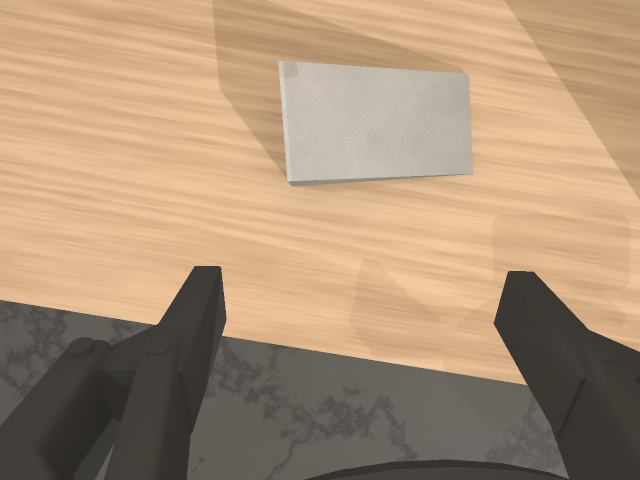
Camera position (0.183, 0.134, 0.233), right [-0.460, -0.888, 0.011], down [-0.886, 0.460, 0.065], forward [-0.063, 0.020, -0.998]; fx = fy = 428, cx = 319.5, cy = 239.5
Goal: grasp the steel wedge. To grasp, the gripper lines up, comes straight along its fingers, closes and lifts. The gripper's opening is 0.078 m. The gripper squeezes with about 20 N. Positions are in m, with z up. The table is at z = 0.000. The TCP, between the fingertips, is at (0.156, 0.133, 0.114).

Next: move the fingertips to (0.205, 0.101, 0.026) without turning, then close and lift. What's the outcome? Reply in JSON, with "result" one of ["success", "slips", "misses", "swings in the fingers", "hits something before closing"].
{"result": "slips"}
